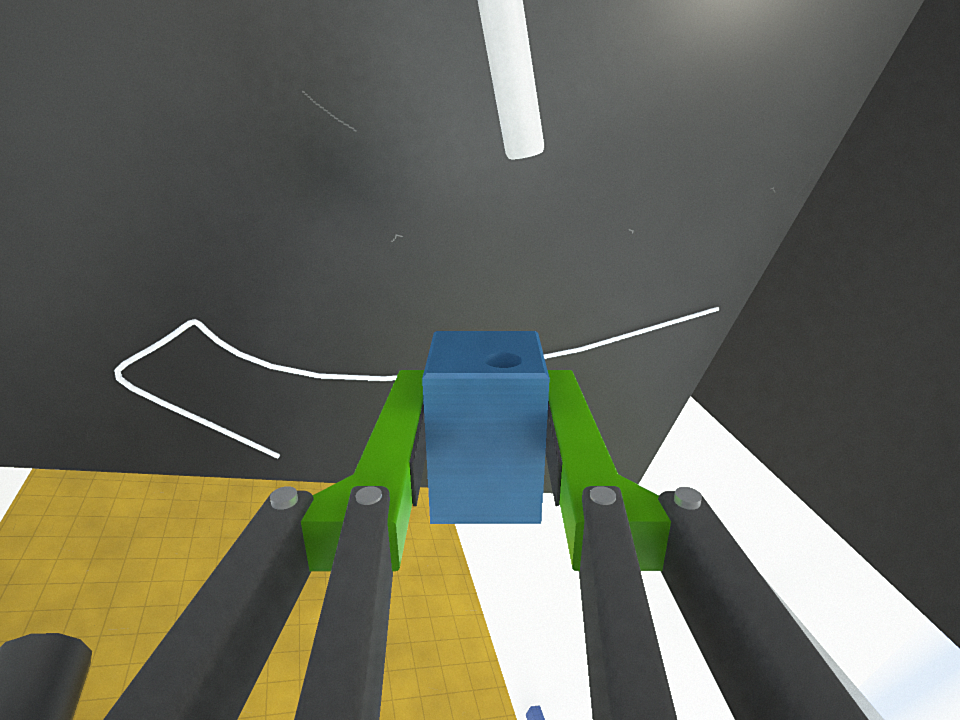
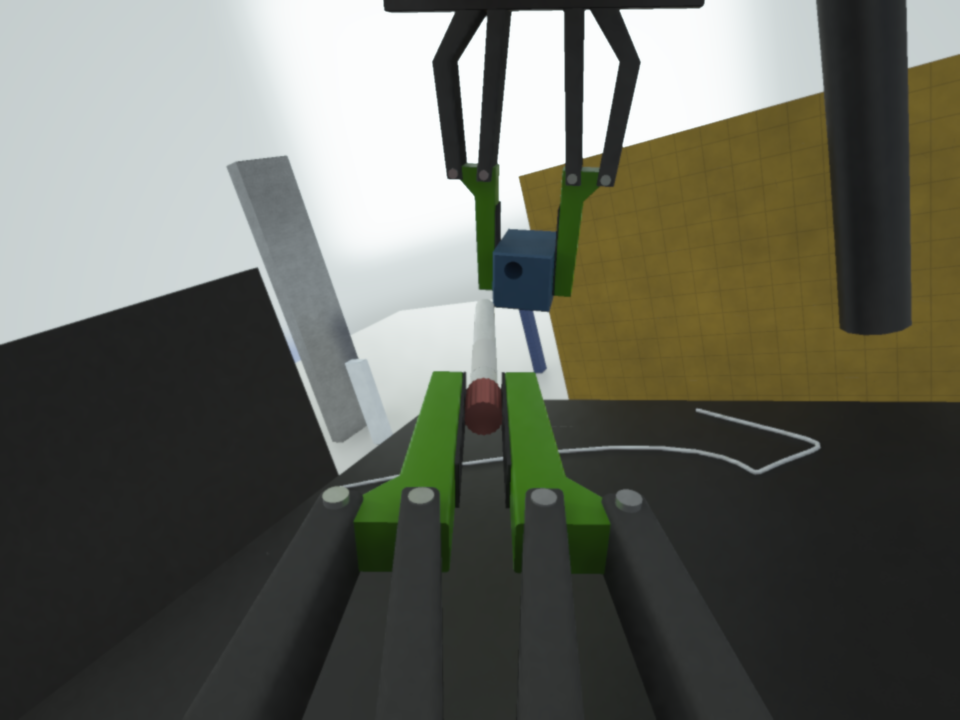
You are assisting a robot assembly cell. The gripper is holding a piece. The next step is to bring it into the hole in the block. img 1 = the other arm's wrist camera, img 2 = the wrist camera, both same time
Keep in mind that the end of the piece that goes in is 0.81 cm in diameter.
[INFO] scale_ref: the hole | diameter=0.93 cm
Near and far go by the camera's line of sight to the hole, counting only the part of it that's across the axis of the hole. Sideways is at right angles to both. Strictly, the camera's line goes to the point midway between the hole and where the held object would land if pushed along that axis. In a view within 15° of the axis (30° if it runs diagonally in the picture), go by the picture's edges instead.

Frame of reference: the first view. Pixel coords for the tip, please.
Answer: [525, 154]
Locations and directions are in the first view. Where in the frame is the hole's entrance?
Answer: [503, 360]
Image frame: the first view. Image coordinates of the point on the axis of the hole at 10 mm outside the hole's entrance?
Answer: [503, 321]
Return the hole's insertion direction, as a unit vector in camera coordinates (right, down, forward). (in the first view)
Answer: [0.00, 0.91, 0.41]
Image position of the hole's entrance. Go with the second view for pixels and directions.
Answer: [513, 270]
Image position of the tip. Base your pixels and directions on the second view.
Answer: [484, 307]
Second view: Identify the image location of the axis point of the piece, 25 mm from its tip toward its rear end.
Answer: [484, 328]
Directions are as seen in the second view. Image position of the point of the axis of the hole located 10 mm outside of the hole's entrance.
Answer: [509, 277]
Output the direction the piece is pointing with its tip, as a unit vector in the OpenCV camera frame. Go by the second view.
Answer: [0.00, -0.40, 0.91]
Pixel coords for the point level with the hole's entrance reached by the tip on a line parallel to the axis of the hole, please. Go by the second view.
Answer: [505, 269]
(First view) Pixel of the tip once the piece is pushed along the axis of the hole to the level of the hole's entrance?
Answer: [519, 360]
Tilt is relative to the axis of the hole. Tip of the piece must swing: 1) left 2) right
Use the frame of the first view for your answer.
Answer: 1
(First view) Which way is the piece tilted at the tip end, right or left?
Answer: Right
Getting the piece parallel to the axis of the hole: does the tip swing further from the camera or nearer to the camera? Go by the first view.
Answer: nearer
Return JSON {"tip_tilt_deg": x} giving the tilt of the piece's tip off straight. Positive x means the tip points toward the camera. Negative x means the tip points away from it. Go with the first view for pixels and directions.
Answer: {"tip_tilt_deg": -6}
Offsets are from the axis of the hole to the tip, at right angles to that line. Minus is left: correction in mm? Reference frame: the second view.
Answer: 4 mm
